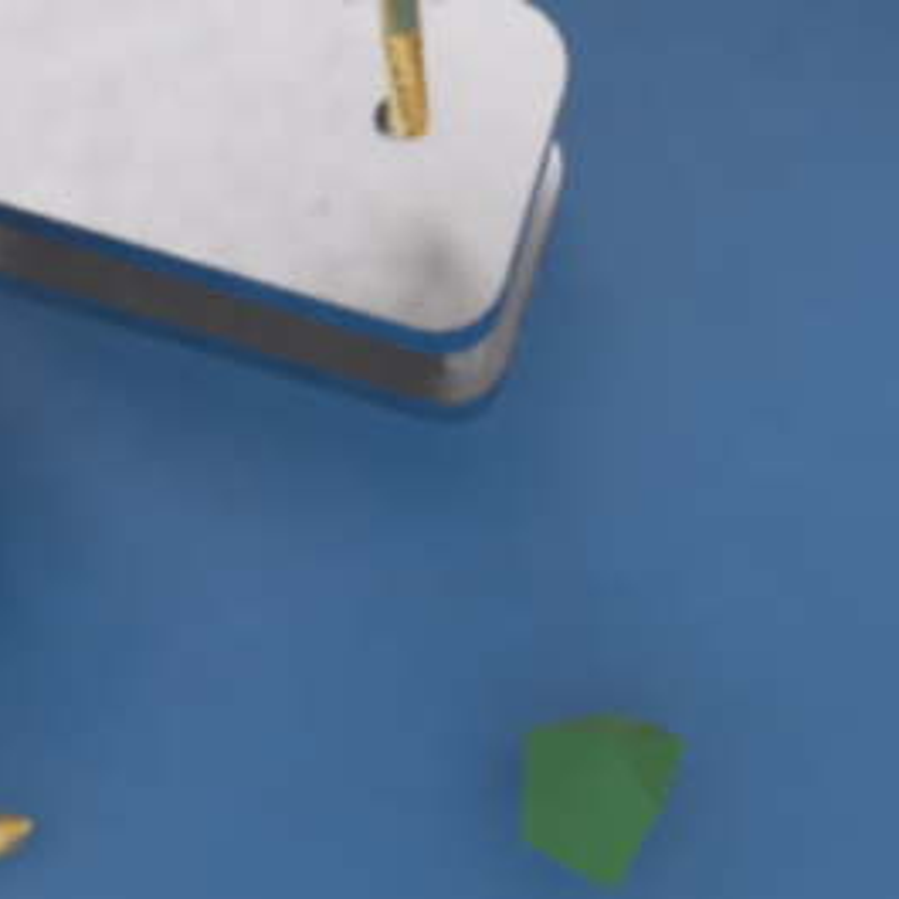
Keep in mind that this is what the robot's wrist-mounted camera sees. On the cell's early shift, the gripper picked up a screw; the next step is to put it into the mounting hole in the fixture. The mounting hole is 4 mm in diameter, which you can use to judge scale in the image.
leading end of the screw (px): [410, 122]
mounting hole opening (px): [397, 118]
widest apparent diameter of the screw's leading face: 39 px
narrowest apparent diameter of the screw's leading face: 38 px
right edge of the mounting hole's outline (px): [421, 114]
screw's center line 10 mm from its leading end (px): [402, 38]
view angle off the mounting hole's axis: 31 degrees
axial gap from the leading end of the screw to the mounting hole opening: 7.5 mm
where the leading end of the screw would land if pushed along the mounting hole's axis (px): [417, 178]

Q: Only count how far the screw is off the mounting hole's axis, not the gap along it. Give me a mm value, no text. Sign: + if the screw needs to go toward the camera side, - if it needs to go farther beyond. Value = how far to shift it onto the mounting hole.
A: -5.1

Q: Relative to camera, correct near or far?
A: Far

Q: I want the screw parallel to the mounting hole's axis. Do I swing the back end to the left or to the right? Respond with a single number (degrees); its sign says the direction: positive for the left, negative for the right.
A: 1
